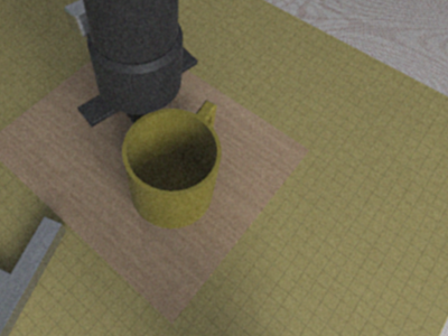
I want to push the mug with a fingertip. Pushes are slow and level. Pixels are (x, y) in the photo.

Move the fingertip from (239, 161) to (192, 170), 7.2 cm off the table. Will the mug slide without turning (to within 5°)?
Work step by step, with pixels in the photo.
In the photo, it goes mostly left.
The center of mass is at (175, 169). Projected to the push's height, it's at (175, 147).
The push's line passes below the center of mass.
Pushing left, below the center of mass, turns it clockwise.
Answer: No
